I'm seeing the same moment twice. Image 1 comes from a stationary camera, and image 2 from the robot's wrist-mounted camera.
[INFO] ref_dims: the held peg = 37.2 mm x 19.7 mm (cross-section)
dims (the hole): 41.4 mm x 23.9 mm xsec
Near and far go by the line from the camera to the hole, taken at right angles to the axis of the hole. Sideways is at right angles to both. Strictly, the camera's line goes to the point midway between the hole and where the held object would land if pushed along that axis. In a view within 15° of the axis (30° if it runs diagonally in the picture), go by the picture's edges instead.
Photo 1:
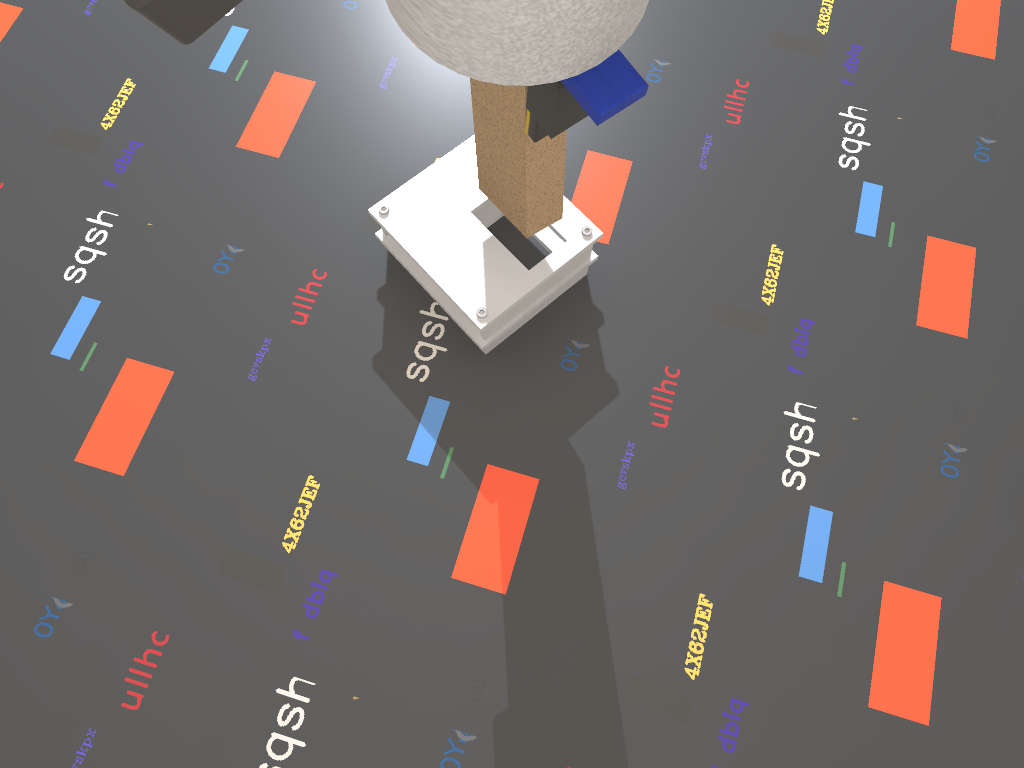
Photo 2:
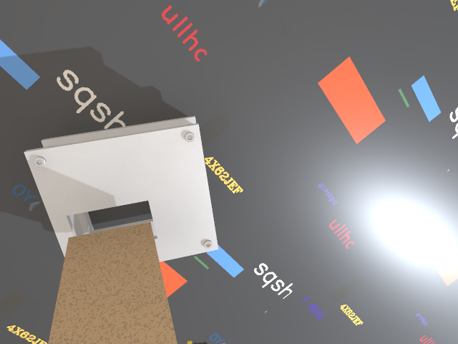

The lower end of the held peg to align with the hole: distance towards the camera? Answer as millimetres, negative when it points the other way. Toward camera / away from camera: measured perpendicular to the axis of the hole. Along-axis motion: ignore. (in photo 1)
3.1
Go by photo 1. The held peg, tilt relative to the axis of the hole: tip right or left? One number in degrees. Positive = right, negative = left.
2
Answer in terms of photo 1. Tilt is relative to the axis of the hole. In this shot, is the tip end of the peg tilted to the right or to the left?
It's tilted to the right.
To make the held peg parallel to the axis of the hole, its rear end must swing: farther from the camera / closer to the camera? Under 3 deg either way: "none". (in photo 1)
closer
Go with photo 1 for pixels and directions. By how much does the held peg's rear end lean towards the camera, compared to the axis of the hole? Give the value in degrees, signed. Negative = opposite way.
-10
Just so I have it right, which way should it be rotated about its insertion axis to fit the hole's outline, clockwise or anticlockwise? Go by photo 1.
Anticlockwise
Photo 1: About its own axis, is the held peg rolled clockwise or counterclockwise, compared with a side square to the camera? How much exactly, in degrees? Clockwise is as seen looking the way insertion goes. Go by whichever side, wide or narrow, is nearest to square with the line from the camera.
35 deg counterclockwise
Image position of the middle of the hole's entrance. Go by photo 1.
(518, 226)
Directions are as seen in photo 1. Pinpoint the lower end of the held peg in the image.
(520, 203)
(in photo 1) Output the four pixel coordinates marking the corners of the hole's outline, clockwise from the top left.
(470, 211), (508, 183), (567, 240), (528, 270)
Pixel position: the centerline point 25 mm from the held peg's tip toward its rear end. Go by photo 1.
(519, 161)
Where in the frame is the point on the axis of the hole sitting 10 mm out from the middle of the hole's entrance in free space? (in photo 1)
(518, 214)
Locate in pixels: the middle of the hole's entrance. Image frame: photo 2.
(113, 227)
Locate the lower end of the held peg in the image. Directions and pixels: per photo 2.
(114, 245)
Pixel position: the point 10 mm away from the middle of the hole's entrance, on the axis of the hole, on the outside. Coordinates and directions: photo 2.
(110, 237)
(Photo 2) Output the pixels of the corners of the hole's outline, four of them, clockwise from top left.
(66, 215), (148, 200), (157, 238), (80, 254)
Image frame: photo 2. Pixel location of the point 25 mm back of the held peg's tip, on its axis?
(115, 281)
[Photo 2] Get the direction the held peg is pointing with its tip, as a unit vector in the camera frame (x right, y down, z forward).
[-0.34, -0.40, 0.85]
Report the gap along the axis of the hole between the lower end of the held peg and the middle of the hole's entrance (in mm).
14.2
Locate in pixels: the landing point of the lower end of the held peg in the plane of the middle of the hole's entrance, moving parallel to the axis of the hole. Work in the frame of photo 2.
(118, 230)
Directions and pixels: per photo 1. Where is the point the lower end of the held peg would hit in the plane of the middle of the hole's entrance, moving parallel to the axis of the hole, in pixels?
(519, 220)
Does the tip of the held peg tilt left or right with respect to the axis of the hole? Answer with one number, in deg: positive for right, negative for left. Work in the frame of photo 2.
-10
